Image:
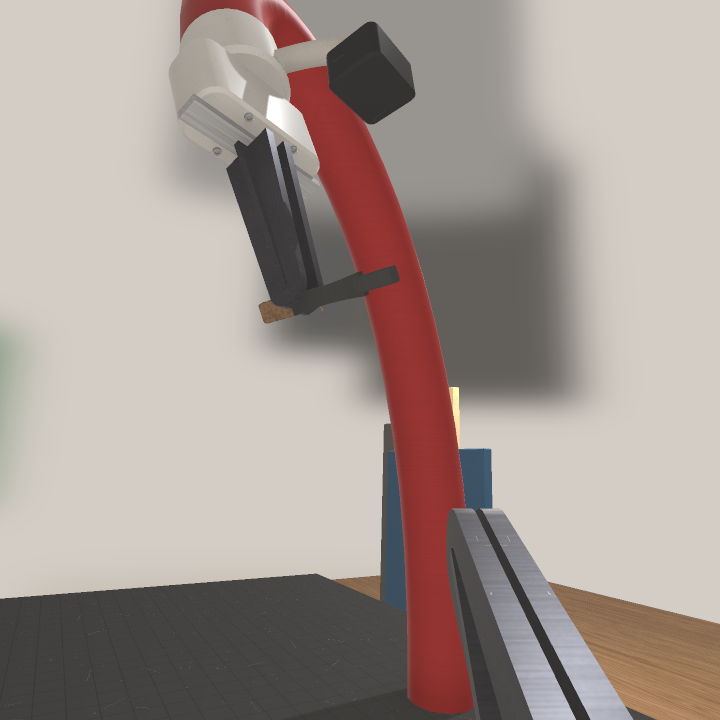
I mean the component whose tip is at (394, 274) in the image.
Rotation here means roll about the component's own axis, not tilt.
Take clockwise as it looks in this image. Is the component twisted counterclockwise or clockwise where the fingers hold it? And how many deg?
28° counterclockwise
